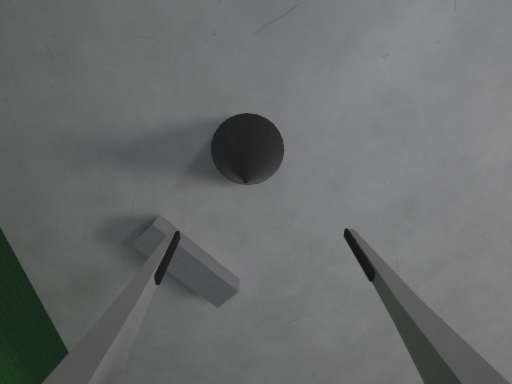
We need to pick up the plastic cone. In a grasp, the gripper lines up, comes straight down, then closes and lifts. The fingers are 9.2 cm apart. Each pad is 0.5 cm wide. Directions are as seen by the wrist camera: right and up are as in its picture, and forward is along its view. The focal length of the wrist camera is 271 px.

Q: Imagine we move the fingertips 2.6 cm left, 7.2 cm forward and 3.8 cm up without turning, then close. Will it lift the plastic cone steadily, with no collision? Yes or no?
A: Yes

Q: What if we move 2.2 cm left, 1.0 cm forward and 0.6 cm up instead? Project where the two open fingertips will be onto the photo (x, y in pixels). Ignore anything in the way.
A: [148, 222] and [301, 220]

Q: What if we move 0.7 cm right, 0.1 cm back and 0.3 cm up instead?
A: [192, 228] and [357, 226]
